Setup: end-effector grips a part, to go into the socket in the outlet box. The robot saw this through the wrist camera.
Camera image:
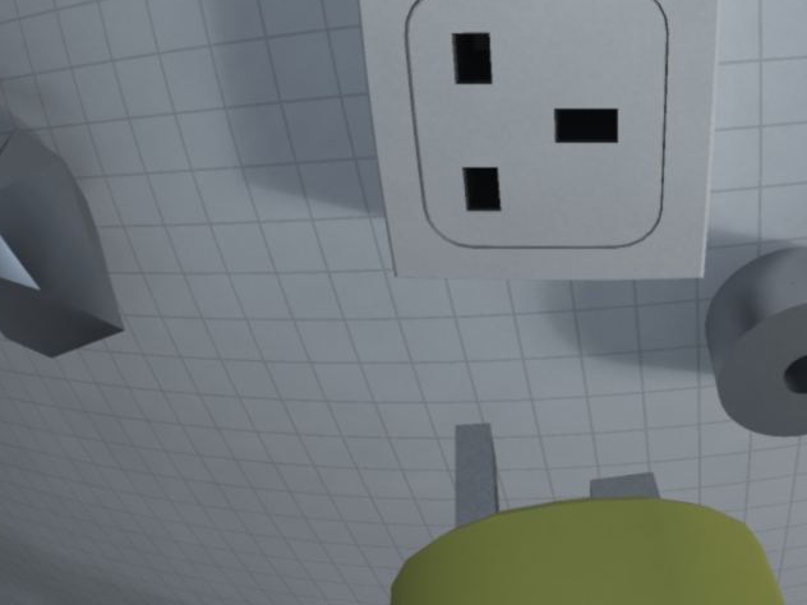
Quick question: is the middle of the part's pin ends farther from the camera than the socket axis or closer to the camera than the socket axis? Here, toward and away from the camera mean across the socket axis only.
farther
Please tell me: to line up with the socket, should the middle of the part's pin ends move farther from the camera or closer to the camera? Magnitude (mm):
closer, 30.5 mm
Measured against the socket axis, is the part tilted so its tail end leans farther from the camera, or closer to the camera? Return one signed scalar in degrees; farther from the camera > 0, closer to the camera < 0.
-1
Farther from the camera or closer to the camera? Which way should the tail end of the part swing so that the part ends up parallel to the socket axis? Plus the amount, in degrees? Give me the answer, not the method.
farther, 1°
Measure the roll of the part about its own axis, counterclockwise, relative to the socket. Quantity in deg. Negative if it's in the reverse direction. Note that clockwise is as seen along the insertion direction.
0
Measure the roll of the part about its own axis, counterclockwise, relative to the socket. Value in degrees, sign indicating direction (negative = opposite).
0
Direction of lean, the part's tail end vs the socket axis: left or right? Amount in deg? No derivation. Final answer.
right, 8°
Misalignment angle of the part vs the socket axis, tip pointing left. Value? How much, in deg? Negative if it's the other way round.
8
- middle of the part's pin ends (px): (561, 489)
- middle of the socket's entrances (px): (537, 126)
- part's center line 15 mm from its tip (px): (577, 588)
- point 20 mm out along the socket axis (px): (526, 187)
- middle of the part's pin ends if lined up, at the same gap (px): (508, 297)
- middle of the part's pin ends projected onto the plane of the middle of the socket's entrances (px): (569, 290)
